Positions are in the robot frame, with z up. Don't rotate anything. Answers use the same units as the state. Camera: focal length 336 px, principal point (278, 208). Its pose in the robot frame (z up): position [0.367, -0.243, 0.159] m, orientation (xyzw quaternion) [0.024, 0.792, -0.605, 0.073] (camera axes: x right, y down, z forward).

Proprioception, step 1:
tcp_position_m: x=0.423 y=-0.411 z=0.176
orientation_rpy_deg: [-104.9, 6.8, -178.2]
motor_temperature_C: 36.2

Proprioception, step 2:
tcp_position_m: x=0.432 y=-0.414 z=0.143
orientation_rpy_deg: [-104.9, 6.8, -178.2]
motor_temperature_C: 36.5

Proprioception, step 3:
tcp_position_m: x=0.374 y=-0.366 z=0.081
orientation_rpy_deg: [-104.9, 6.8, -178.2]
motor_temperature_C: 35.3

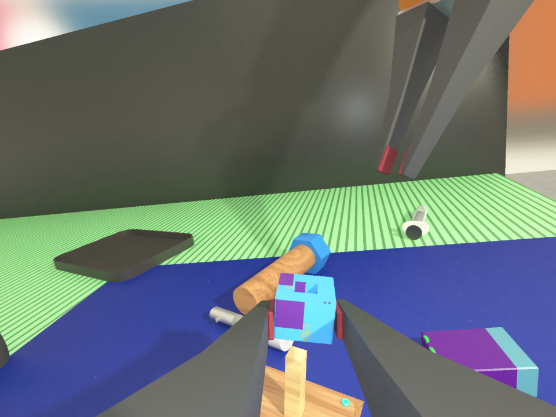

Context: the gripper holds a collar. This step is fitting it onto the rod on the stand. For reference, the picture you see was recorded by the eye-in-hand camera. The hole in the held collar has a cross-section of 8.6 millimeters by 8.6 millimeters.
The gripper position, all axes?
x=0.374 y=-0.366 z=0.081
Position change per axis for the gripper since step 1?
x=-0.049 y=0.045 z=-0.095
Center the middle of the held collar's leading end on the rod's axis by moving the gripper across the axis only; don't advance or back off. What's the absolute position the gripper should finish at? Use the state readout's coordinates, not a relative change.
x=0.376 y=-0.382 z=0.082
